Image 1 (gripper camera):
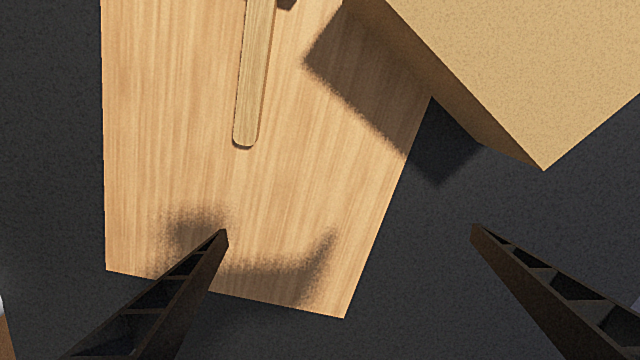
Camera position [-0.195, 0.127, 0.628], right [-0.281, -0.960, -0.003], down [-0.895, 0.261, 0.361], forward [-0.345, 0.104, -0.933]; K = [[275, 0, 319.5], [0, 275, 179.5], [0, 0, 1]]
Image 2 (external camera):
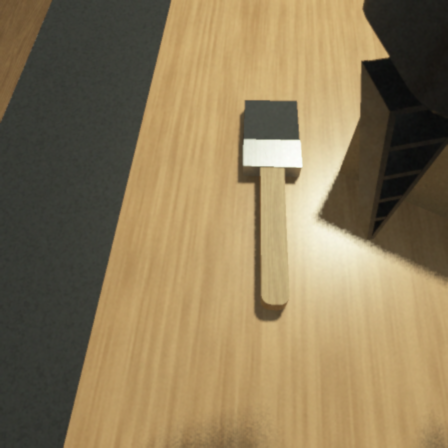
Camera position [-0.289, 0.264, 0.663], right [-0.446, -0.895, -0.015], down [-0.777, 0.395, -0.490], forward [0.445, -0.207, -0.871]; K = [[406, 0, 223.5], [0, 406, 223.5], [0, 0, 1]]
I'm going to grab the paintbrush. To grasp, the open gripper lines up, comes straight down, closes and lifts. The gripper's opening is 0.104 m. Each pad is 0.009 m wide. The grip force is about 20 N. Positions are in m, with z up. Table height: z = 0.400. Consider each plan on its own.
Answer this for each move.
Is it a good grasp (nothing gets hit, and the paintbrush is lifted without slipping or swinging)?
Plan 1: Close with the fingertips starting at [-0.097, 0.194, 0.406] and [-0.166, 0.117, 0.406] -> Yes
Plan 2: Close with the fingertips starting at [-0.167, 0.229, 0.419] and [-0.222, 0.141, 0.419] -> No
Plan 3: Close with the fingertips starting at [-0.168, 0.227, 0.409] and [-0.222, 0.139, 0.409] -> Yes
